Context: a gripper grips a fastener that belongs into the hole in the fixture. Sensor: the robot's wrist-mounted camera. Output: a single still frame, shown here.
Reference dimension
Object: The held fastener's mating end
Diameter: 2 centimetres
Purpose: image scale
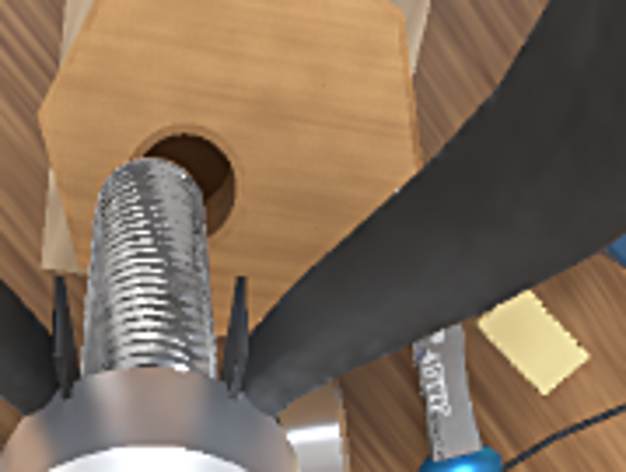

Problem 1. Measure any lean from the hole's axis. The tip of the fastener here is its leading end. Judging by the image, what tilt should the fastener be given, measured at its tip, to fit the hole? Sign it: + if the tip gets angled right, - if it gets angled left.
2.6°
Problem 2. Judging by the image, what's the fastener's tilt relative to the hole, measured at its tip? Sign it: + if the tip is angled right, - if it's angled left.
-2.6°
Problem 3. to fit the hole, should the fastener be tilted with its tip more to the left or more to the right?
right
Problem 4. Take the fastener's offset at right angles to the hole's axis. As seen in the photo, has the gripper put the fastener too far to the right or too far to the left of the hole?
It has put it too far to the left.
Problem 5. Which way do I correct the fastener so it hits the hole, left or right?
right
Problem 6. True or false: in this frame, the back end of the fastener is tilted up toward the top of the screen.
False
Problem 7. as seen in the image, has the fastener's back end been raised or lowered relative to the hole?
it's been lowered.
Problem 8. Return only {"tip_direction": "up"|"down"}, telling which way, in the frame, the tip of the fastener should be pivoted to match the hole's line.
{"tip_direction": "down"}
